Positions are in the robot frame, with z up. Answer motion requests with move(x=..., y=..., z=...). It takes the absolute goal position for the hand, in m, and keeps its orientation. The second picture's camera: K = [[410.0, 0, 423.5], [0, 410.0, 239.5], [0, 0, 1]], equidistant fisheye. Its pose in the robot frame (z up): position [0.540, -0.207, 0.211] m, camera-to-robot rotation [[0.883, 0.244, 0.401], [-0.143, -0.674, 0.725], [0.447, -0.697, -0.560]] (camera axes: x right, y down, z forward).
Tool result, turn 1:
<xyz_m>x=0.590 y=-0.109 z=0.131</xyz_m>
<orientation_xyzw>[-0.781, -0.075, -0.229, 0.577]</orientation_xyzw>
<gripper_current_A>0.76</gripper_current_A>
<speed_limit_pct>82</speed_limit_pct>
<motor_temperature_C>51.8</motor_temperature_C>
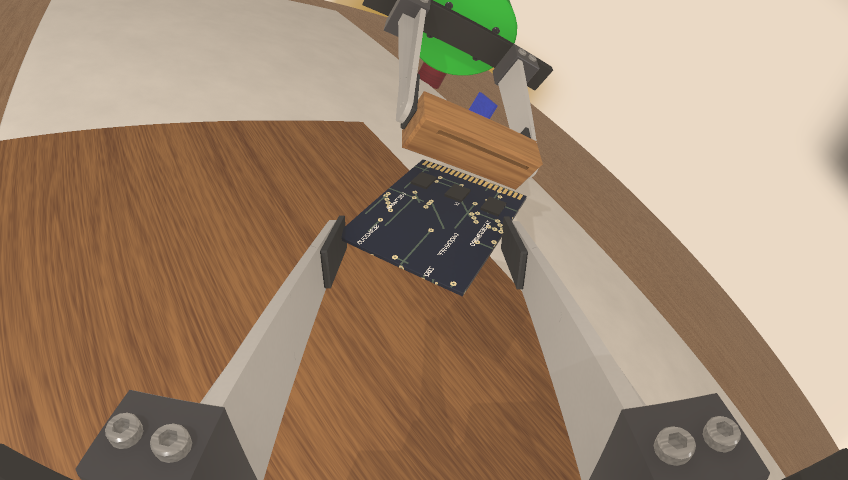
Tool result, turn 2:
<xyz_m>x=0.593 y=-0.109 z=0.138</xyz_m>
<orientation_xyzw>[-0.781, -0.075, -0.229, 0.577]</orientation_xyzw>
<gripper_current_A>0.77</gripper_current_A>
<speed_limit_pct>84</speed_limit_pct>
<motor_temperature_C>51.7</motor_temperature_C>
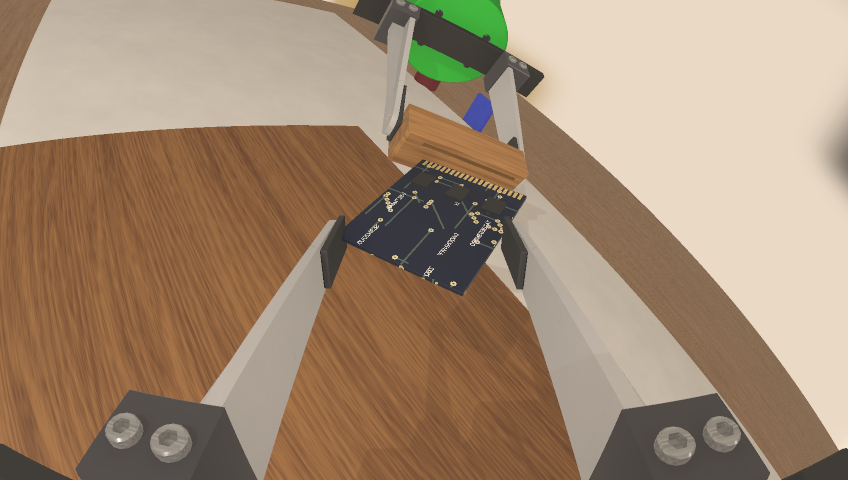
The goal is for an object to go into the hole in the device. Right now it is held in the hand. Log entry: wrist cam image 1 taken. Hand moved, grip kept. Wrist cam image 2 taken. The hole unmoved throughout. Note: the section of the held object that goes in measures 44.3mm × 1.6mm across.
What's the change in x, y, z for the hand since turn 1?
x=0.003 y=0.000 z=0.007
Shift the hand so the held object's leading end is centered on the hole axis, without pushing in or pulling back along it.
move(x=0.595, y=-0.108, z=0.135)
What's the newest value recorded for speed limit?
84%
